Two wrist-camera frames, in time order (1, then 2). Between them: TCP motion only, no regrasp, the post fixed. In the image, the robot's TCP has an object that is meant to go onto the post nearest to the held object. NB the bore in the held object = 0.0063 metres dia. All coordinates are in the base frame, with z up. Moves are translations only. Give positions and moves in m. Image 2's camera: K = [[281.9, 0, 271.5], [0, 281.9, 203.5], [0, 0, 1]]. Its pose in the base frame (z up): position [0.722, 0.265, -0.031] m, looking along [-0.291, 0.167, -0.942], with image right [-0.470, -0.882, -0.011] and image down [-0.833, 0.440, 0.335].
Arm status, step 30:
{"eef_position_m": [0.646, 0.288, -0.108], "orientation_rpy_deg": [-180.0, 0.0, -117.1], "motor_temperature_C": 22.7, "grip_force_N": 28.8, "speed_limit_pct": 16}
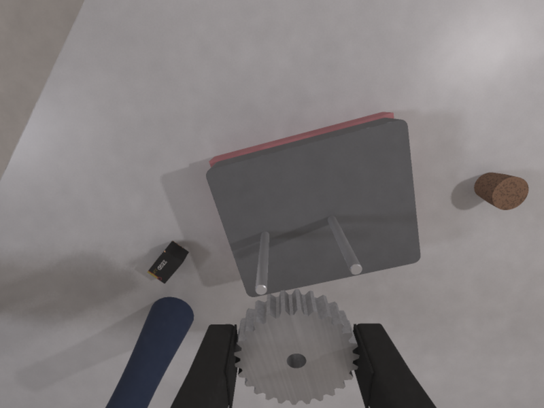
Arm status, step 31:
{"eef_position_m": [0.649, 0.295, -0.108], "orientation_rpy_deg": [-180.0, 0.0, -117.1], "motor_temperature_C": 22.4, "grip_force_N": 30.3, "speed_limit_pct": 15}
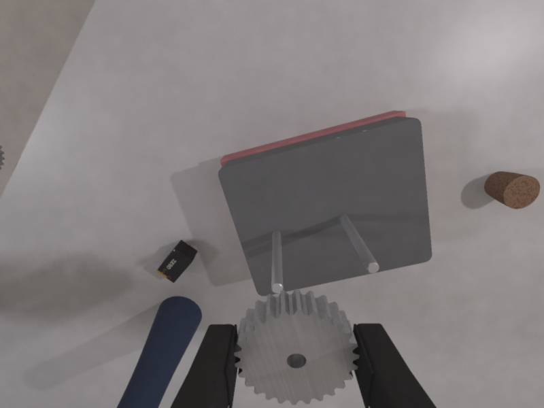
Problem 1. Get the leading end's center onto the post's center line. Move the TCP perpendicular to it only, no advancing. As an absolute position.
[0.647, 0.303, -0.108]

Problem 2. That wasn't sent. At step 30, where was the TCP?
[0.646, 0.288, -0.108]
